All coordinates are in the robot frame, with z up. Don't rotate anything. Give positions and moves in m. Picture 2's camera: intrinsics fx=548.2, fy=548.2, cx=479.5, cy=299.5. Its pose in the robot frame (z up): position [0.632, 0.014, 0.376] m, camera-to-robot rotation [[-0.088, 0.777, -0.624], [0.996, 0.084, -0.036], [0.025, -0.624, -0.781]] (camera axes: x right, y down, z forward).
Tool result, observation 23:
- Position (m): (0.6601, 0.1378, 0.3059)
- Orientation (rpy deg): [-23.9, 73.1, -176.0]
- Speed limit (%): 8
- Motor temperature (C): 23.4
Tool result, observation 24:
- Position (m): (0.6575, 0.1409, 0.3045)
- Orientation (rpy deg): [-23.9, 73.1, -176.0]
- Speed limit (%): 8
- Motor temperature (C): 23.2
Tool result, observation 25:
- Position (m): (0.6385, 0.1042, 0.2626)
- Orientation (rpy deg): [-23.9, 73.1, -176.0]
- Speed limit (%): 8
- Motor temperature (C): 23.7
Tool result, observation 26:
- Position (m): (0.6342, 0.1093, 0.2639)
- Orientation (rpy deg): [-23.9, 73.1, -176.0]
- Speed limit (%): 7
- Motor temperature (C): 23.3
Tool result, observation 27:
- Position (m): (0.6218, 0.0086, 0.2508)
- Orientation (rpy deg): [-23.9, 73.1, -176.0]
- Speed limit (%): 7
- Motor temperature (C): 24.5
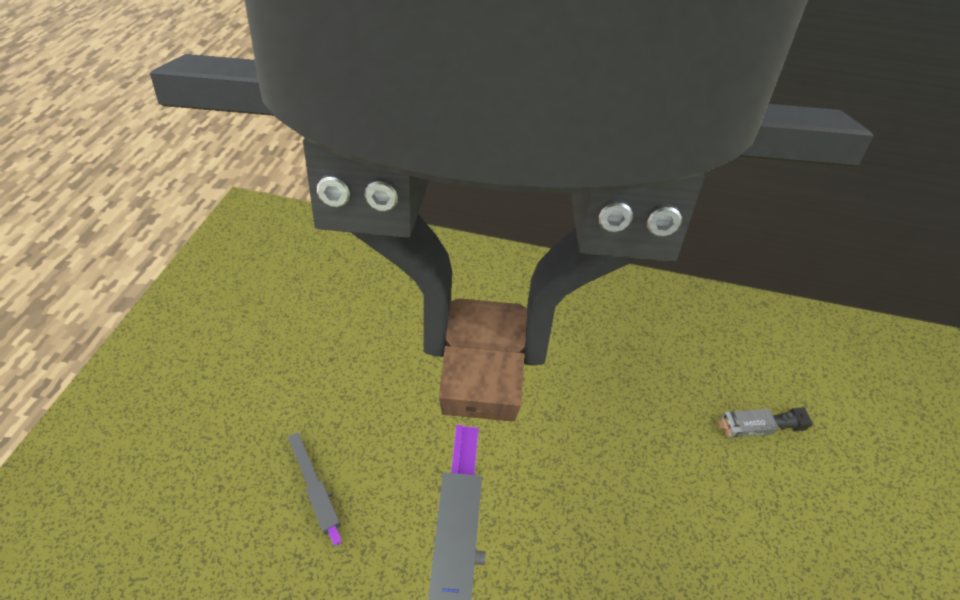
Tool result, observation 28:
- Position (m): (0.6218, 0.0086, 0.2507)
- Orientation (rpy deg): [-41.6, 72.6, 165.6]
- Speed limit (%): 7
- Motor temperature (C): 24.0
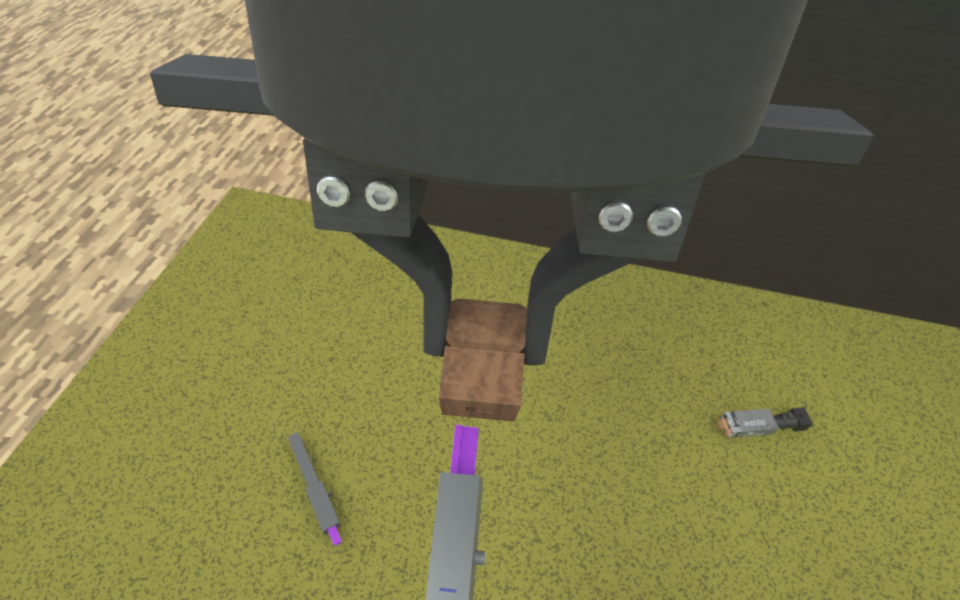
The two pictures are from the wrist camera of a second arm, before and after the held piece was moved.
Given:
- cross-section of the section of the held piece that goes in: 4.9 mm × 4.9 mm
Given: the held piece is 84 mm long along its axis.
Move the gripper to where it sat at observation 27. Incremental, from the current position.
(0.0000, 0.0000, 0.0001)
